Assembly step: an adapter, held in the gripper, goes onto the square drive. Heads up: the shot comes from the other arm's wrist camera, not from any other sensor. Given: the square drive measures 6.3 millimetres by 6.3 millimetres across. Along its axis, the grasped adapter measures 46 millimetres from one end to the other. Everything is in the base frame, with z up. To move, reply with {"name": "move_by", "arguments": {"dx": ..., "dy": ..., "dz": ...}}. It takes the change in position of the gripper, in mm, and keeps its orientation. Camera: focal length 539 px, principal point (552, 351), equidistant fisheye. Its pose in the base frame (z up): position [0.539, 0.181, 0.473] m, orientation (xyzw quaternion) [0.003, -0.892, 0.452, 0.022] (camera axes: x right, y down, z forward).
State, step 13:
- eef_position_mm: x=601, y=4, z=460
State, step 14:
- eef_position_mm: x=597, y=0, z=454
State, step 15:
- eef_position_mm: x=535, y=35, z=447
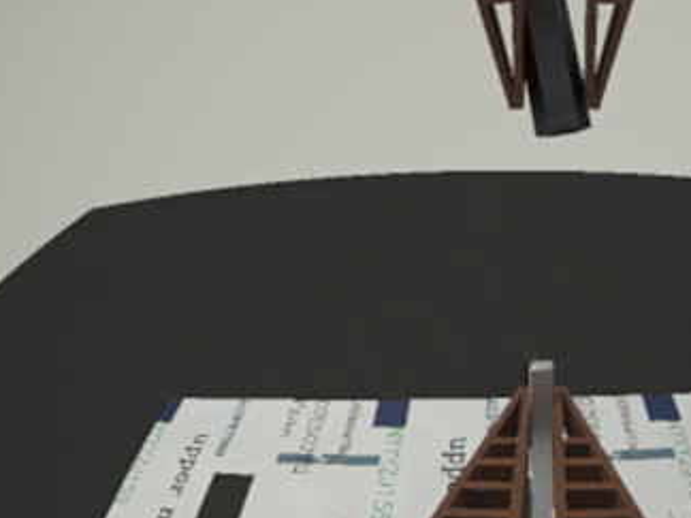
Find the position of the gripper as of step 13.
x=601, y=4, z=460
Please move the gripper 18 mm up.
{"name": "move_by", "arguments": {"dx": 0, "dy": 0, "dz": 18}}
